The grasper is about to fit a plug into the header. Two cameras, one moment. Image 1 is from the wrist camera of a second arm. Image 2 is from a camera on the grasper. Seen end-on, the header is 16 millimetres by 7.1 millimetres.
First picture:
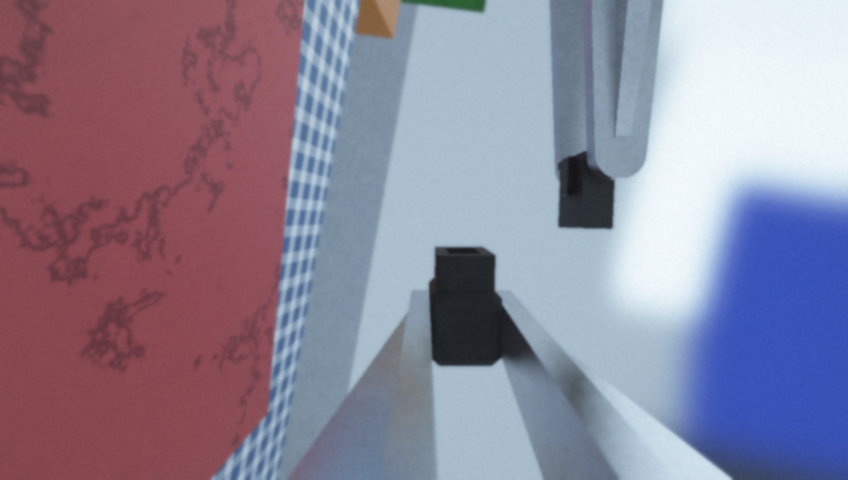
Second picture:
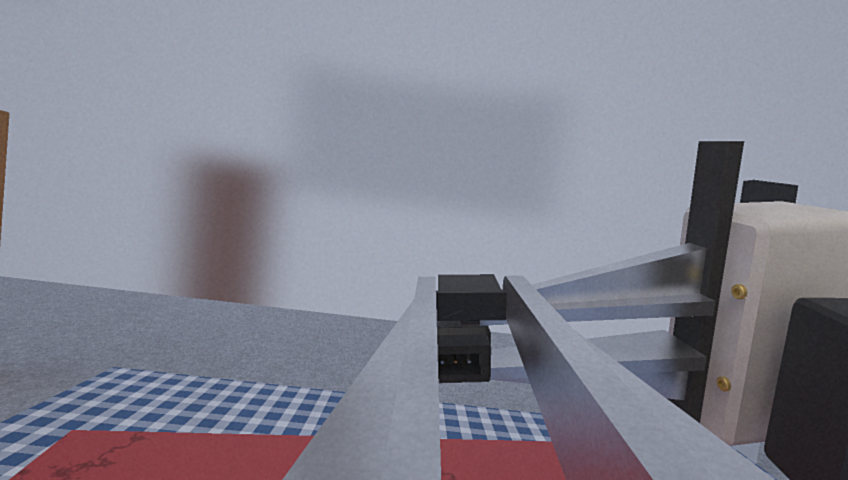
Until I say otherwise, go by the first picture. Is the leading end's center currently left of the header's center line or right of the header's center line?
right
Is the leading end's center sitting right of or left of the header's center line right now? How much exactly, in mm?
right, 27.3 mm
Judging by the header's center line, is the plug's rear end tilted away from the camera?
yes
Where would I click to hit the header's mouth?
(462, 250)
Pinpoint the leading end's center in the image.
(583, 228)
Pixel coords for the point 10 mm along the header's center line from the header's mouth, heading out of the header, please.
(462, 207)
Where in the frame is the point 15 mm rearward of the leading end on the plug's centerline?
(585, 162)
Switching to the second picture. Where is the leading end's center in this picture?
(465, 285)
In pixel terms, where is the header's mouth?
(456, 364)
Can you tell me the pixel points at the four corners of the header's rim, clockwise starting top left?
(429, 354), (482, 353), (482, 374), (430, 375)
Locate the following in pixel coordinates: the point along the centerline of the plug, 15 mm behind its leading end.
(470, 305)
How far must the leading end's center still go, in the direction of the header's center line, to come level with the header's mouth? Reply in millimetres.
5.2 mm
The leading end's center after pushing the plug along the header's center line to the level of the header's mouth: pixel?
(463, 279)
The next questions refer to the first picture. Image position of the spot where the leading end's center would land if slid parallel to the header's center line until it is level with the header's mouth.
(582, 251)
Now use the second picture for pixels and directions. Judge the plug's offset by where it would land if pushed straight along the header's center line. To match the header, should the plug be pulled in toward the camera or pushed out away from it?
Pushed out
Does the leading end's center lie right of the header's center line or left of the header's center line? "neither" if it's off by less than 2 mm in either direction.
right
